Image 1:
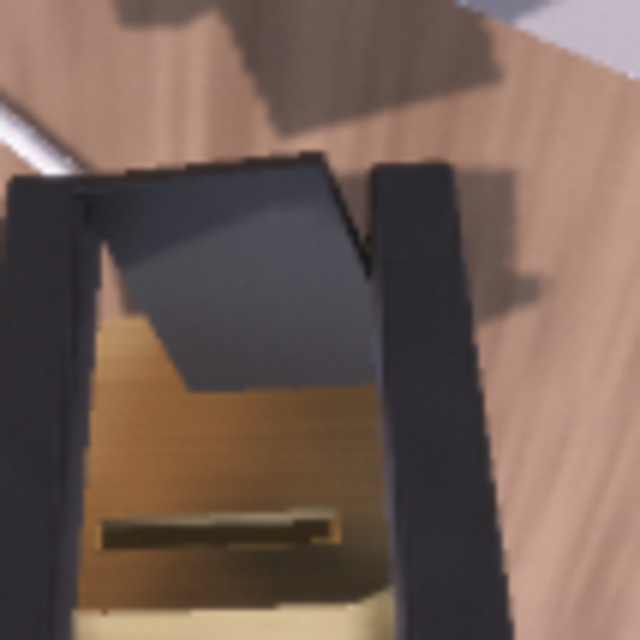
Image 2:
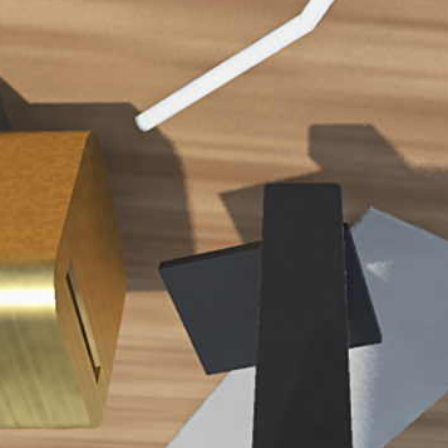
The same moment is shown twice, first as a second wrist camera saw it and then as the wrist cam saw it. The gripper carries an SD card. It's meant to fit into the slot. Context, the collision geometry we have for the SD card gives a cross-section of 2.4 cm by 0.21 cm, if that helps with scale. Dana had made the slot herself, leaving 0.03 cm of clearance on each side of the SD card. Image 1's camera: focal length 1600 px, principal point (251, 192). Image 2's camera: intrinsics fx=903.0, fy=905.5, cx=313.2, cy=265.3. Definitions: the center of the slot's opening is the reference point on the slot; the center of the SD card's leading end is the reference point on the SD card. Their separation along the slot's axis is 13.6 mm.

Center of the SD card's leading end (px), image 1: (299, 380)
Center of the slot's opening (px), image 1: (216, 530)
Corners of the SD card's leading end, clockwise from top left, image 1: (194, 378), (413, 366), (411, 383), (190, 394)
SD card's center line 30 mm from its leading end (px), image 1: (201, 185)
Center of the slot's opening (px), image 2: (84, 325)
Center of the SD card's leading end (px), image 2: (183, 321)
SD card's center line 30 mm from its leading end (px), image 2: (354, 287)
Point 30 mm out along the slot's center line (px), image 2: (276, 324)
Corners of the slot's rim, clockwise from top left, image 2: (70, 265), (99, 366), (97, 379), (67, 278)
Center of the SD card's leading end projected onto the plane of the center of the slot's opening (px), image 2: (103, 321)
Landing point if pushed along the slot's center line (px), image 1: (304, 457)

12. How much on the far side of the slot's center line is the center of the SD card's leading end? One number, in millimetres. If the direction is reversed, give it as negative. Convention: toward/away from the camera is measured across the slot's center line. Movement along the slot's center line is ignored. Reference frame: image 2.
12.9

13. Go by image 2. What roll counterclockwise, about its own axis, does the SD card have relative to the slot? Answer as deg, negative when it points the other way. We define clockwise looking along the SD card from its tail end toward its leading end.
-10.5

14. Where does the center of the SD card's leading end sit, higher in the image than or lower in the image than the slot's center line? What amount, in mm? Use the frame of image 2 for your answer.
Higher, 0.6 mm

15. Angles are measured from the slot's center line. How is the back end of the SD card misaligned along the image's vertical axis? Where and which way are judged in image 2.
Tilted up

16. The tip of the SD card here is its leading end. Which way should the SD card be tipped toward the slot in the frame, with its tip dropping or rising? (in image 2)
rising

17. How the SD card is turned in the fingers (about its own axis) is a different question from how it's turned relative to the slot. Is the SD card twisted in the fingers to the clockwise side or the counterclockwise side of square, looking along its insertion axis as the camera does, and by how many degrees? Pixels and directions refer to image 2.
the clockwise side, 10.7 degrees

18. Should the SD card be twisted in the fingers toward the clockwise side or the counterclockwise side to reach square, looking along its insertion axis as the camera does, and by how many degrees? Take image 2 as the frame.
the counterclockwise side, 10.7 degrees

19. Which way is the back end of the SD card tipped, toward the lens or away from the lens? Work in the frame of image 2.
Toward the lens

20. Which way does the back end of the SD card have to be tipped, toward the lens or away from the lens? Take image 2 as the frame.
Away from the lens

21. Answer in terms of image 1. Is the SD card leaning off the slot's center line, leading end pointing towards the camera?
Yes
